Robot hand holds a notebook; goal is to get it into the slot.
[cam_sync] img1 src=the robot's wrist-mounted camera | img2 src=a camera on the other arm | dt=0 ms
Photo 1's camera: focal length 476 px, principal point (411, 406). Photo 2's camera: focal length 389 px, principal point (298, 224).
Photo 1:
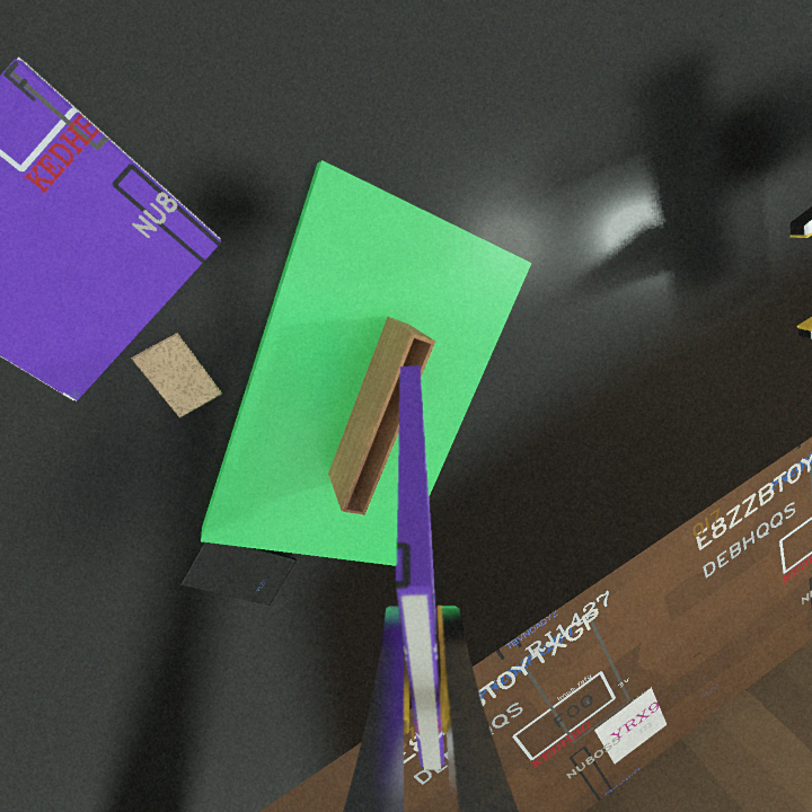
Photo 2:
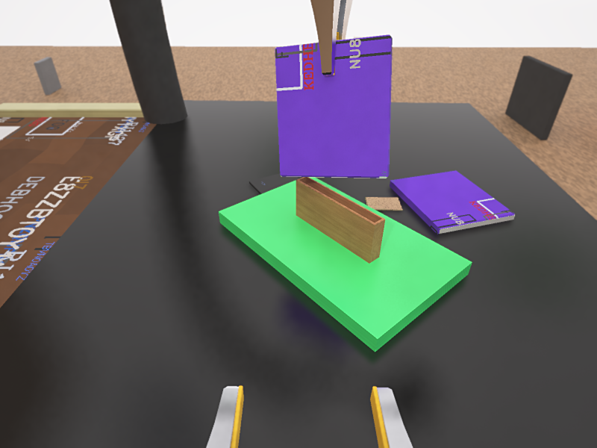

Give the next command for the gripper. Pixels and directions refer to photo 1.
Tilt the notebook's back end 18° right and 11° up in the image, pivoting on its leading end. Turn it 29° clockwise, as seen from its back end. Shift the notebook 6 mm left and 2 mm up in the image. Then slide it straight in.

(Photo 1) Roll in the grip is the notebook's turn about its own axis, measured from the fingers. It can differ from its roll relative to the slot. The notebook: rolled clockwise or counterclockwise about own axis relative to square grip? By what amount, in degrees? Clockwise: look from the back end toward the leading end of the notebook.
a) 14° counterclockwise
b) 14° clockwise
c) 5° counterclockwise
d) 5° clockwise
c
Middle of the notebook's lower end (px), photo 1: (417, 453)
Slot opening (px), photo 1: (387, 429)
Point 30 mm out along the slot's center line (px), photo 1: (411, 465)
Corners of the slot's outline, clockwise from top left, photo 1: (414, 337), (431, 344), (363, 512), (346, 509)
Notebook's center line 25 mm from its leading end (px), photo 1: (418, 503)
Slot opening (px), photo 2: (337, 197)
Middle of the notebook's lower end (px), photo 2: (332, 177)
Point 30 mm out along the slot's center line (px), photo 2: (340, 158)
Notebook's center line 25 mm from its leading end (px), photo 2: (332, 138)
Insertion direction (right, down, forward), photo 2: [-0.01, 0.82, 0.57]
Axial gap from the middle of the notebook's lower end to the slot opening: 19 mm
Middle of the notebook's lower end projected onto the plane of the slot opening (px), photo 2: (330, 200)
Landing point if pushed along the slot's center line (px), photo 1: (401, 433)
